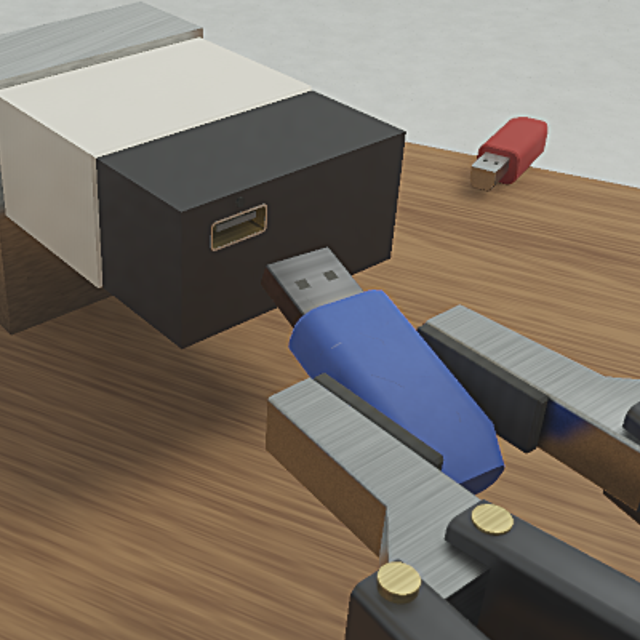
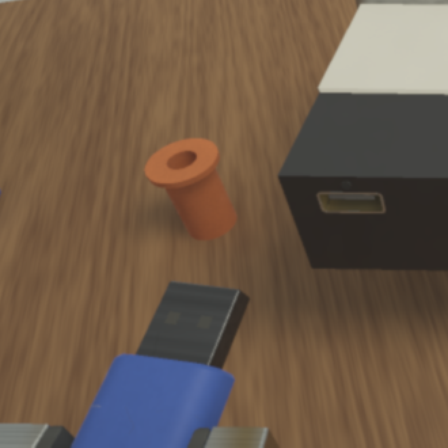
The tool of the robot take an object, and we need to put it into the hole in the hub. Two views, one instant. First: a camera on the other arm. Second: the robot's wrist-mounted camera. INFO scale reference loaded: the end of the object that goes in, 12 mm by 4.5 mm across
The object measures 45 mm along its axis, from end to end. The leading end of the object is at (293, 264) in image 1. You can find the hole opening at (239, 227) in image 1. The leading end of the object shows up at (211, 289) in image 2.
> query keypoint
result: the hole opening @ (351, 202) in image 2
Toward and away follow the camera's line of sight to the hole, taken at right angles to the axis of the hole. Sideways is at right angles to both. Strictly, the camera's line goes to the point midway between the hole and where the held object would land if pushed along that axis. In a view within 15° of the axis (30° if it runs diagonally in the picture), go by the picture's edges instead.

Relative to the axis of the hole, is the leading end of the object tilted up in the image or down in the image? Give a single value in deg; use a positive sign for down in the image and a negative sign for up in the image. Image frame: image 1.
-18

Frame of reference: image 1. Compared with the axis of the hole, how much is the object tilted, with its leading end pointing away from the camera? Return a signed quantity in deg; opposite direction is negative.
-7

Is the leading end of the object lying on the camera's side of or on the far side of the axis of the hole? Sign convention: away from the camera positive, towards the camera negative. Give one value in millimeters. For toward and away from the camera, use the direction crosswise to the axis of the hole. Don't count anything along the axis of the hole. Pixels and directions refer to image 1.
-17.1

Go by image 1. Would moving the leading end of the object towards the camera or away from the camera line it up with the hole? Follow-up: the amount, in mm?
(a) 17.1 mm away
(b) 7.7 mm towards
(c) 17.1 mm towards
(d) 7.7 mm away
a

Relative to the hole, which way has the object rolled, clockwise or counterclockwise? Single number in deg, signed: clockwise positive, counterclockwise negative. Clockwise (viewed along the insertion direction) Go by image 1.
0

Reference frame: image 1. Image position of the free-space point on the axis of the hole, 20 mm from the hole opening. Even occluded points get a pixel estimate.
(310, 271)

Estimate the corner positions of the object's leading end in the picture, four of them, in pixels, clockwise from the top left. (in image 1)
(265, 264), (327, 245), (320, 265), (259, 283)

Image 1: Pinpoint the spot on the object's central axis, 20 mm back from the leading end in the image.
(364, 356)

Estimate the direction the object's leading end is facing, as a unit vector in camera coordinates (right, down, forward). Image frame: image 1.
[-0.46, -0.71, 0.53]

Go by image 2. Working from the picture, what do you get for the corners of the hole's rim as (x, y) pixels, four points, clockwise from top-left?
(318, 193), (379, 194), (383, 211), (324, 210)

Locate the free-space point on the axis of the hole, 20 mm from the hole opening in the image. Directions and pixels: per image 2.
(323, 281)

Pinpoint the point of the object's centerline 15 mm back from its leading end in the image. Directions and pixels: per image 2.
(168, 386)

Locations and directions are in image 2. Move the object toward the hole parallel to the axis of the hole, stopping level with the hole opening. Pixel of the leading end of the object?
(275, 164)

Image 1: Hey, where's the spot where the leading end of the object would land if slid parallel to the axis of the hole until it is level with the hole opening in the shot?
(182, 196)

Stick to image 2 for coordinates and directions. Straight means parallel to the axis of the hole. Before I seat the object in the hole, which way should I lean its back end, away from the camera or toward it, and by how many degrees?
Toward the camera, by 19 degrees.

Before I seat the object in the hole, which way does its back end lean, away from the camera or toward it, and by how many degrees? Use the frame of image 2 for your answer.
Away from the camera, by 19 degrees.
